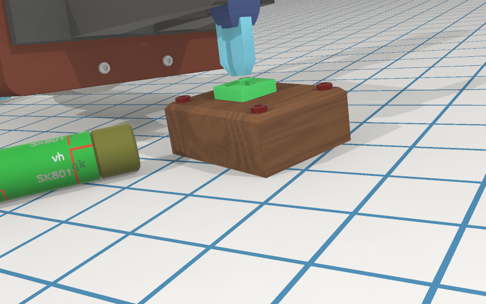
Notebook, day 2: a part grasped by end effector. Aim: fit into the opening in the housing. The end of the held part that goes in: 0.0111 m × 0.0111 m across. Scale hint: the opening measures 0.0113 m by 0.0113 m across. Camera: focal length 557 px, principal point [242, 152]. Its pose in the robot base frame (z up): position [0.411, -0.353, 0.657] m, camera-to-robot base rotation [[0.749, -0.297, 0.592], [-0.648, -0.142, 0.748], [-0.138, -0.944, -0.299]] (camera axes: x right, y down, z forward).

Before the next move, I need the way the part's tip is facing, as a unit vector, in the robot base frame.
[-0.10, -0.08, -0.99]
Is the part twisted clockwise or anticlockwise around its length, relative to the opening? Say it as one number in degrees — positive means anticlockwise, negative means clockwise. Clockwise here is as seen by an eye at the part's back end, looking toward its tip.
-3
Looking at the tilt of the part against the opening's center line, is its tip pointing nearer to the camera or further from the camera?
nearer
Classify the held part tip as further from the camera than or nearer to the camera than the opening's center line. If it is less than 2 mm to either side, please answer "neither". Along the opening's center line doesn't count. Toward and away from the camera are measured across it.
neither
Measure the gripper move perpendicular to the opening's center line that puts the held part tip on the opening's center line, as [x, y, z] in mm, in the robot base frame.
[-0.1, -0.3, 0.0]
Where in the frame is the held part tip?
[242, 75]
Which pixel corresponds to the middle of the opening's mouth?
[243, 83]
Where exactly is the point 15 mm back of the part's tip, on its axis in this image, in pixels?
[238, 34]
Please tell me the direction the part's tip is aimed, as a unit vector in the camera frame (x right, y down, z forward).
[0.11, 0.98, 0.18]
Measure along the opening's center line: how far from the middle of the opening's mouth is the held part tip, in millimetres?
3 mm
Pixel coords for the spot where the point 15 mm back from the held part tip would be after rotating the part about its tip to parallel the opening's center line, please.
[236, 34]
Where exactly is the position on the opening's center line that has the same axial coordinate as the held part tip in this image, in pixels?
[242, 75]
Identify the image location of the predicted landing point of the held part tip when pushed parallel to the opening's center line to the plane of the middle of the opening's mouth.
[243, 83]
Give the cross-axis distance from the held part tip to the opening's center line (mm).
0
